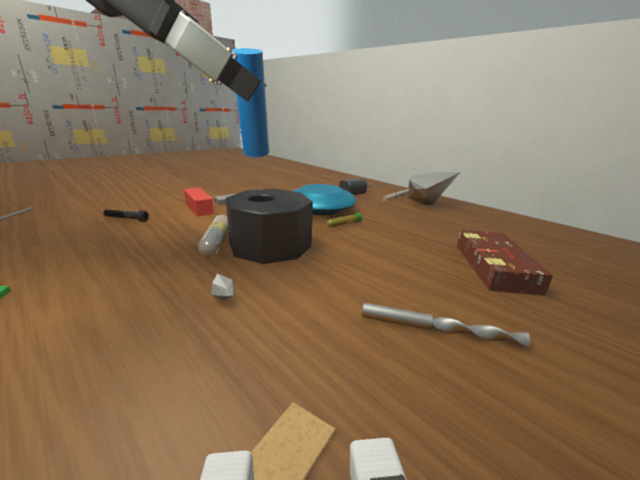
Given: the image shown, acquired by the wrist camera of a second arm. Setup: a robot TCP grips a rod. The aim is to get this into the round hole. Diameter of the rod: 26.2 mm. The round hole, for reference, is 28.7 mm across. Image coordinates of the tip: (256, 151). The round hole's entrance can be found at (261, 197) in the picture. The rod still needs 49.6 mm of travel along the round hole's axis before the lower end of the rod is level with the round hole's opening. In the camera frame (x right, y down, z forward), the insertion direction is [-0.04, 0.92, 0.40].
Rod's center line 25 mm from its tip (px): (254, 127)
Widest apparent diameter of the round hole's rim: 27 px
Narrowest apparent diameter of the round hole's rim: 7 px
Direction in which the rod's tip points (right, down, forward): [-0.04, 0.77, 0.64]
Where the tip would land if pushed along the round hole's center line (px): (258, 199)
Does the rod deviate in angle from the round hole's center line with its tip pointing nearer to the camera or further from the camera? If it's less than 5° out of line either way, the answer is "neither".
Further
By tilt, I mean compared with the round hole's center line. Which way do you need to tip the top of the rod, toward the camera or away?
away
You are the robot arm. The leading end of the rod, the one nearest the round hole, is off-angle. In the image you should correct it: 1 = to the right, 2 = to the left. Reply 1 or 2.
2
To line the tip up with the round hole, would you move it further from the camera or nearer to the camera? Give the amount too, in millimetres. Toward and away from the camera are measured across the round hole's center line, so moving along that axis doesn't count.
Hard to tell from this view: somewhere between 1.0 mm nearer and 15.0 mm further. I'd look again from closer, or from another side.
